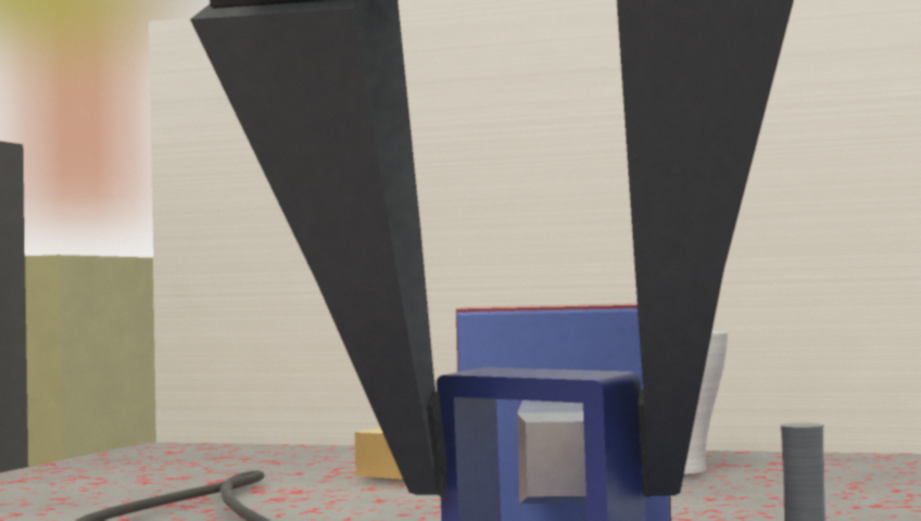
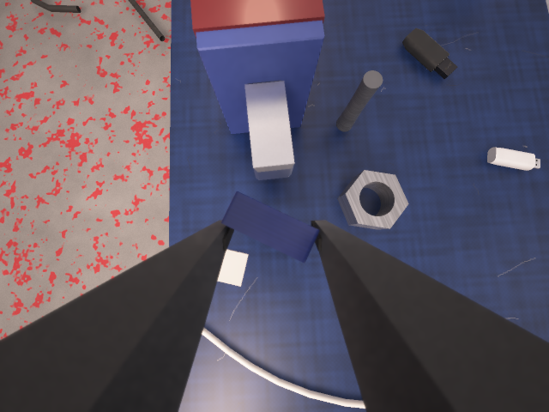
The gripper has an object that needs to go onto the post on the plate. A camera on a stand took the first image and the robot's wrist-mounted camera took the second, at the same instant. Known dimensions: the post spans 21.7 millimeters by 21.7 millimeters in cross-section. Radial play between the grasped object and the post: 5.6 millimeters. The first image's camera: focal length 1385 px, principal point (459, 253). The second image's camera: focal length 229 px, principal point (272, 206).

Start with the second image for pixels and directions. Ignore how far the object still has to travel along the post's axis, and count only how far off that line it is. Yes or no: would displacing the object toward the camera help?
No
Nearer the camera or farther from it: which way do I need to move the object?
Farther from it.
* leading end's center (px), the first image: (559, 465)
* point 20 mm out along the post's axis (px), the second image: (278, 209)
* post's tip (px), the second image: (274, 174)
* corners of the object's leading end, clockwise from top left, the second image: (235, 190), (320, 230), (306, 229), (246, 200)
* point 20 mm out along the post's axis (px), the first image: (563, 469)
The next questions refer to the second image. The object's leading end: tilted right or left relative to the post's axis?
right
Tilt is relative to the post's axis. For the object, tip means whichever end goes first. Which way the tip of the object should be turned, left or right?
It should be turned to the left.
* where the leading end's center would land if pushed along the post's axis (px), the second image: (272, 174)
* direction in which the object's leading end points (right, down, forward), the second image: [0.43, -0.90, 0.08]
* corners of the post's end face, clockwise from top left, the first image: (525, 422), (600, 421), (601, 495), (527, 496)
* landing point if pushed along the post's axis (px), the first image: (560, 453)
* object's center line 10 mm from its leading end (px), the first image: (535, 472)
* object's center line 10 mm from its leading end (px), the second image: (269, 229)
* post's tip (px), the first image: (563, 458)
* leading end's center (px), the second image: (277, 213)
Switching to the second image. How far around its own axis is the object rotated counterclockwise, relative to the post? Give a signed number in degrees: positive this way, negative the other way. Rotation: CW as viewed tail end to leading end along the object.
0
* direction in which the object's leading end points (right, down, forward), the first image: [0.59, -0.04, 0.81]
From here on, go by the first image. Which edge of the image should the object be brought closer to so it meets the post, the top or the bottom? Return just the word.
bottom
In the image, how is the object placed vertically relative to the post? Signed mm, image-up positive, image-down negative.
+1.3 mm
